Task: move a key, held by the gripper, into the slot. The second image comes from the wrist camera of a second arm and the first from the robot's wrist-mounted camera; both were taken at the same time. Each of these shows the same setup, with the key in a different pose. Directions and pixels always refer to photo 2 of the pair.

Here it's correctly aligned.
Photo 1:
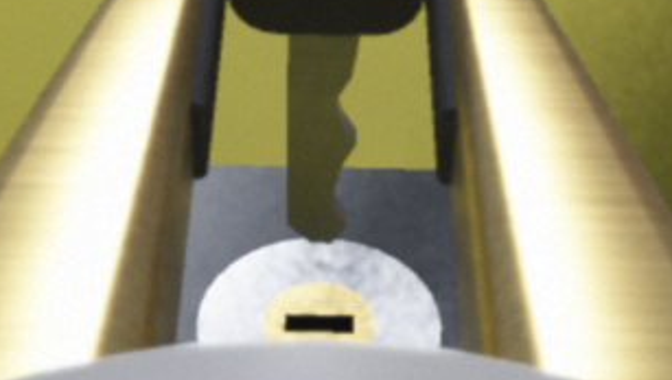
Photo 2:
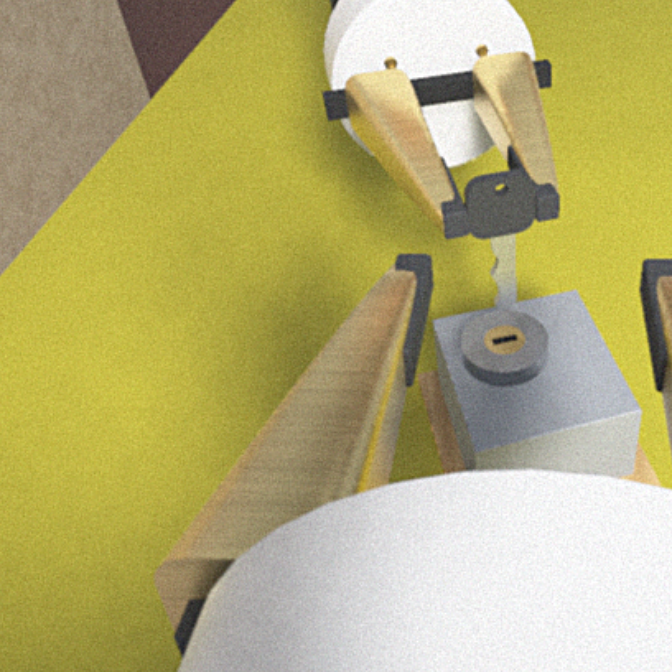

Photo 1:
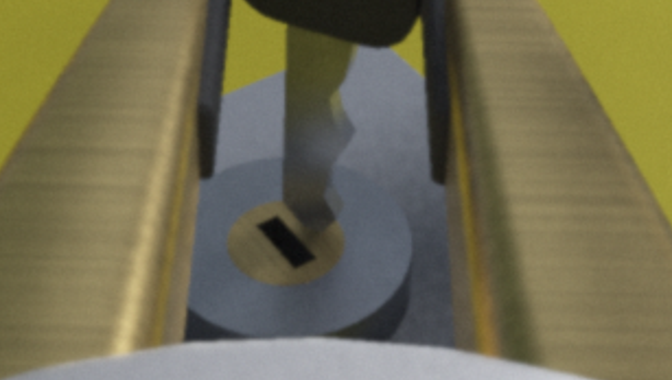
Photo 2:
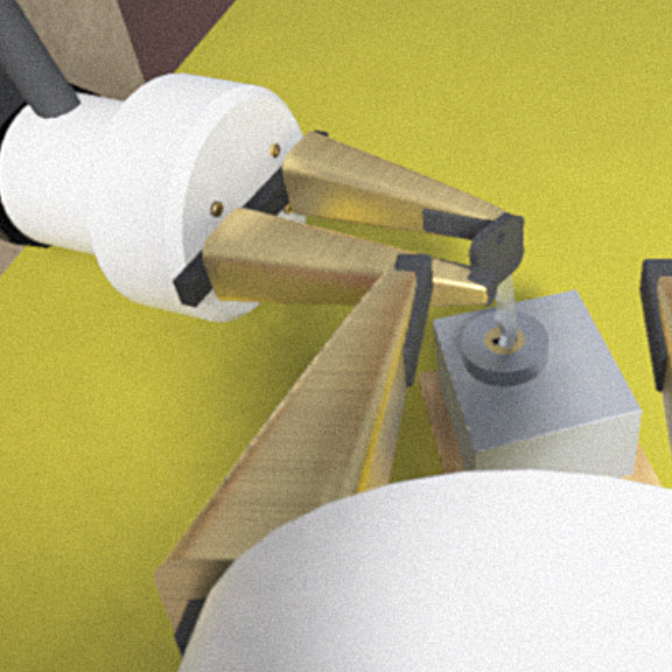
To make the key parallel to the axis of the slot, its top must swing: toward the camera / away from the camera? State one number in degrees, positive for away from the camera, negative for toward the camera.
1
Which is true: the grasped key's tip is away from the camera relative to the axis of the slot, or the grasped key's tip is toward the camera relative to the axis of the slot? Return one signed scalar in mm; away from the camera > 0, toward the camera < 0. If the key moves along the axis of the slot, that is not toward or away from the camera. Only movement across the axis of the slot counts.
-4.2
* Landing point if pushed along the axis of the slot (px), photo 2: [508, 348]
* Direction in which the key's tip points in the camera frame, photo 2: [0.06, 0.74, 0.67]

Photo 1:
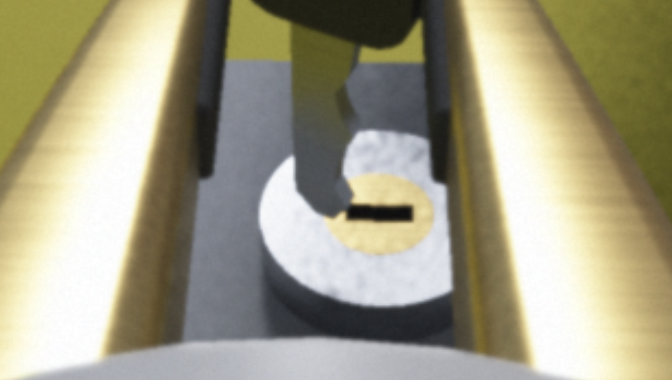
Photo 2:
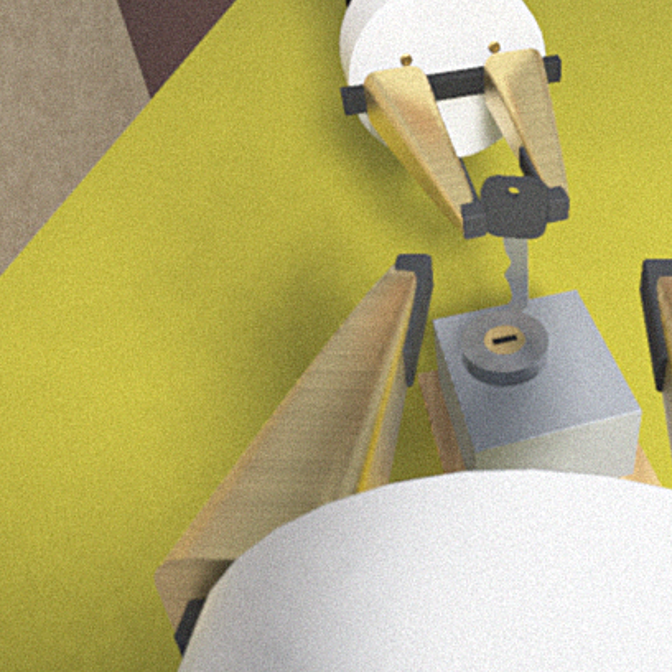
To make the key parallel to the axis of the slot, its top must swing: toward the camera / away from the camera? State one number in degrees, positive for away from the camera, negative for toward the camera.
-3
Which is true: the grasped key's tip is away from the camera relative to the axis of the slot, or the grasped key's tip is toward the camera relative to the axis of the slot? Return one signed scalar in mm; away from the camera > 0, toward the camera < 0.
7.4
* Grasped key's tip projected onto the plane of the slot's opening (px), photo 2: [517, 324]
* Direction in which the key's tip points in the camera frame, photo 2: [0.01, 0.80, 0.61]

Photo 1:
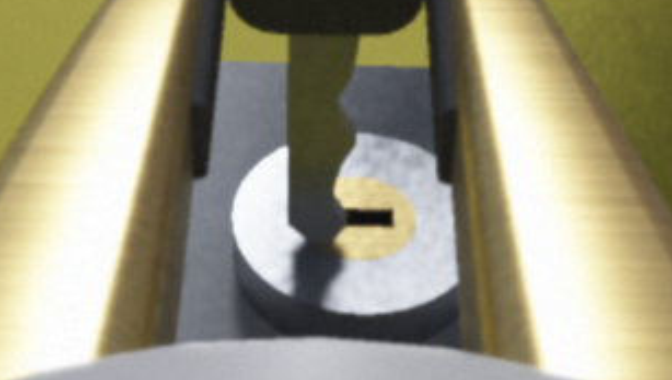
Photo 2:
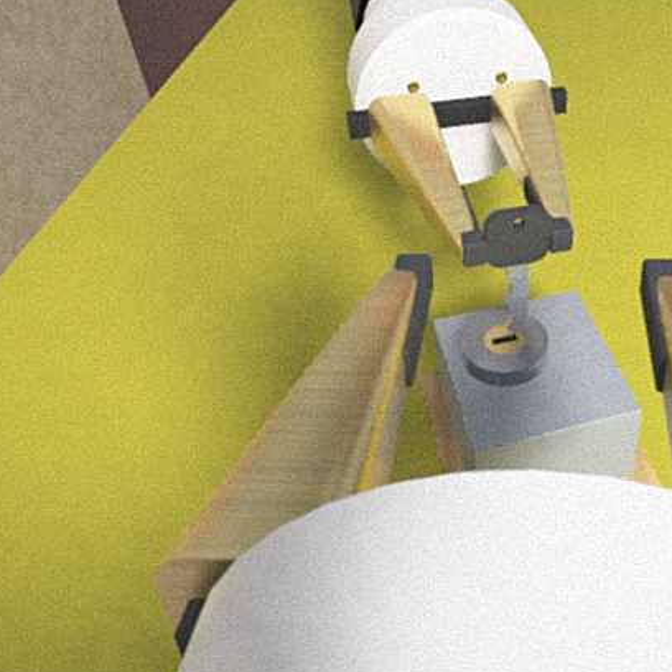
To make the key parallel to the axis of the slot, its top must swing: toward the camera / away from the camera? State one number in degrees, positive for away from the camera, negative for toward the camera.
2
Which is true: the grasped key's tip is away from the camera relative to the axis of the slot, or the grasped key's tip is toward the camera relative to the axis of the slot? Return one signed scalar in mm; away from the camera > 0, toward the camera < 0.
4.5
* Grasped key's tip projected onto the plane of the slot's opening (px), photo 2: [514, 330]
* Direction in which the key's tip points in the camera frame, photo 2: [-0.03, 0.74, 0.67]

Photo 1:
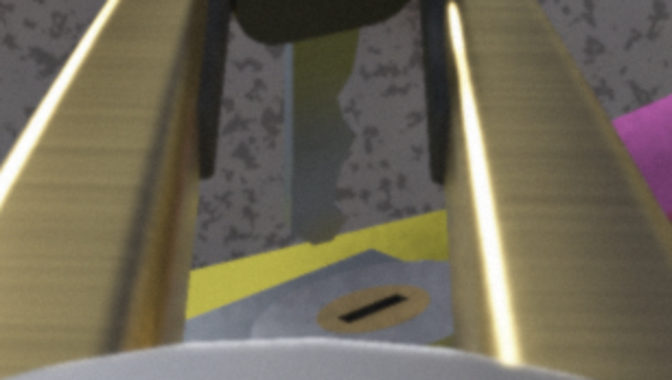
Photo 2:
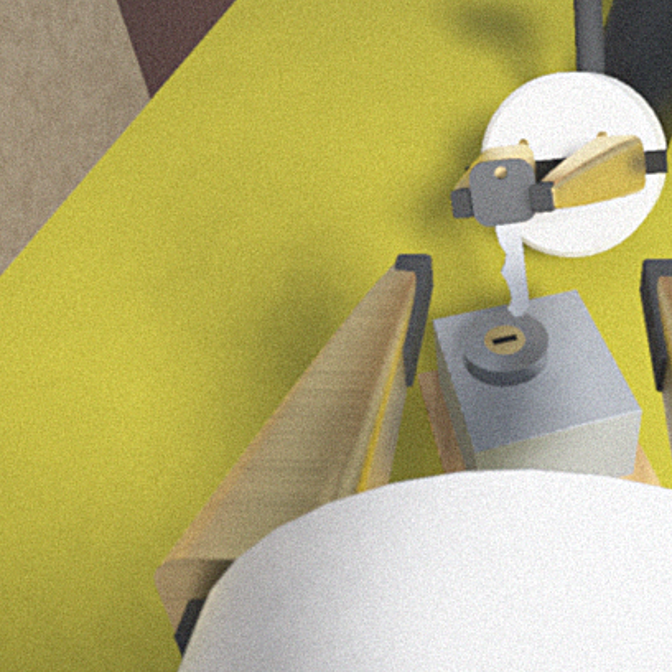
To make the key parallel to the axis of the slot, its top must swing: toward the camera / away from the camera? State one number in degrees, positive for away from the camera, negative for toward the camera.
-28
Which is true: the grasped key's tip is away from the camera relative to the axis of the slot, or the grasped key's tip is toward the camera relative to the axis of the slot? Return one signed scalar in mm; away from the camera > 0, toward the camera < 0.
0.6
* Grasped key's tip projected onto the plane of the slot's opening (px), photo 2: [518, 338]
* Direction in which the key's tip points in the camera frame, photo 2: [0.11, 0.97, 0.23]
